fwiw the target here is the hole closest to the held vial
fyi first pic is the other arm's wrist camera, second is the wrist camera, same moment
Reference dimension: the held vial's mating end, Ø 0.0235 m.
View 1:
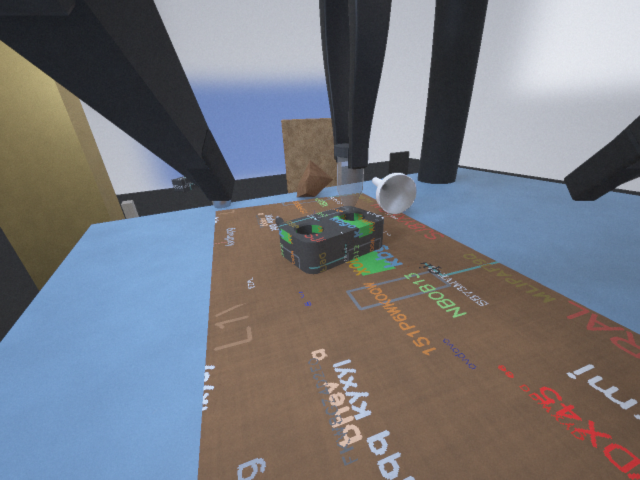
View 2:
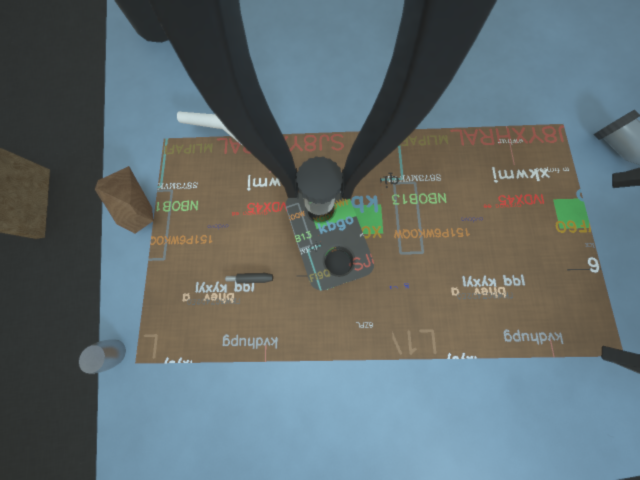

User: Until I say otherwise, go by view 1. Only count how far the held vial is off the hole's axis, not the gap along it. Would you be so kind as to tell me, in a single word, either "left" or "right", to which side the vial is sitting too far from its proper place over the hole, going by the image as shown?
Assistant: left
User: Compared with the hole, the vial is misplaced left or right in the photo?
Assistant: Left
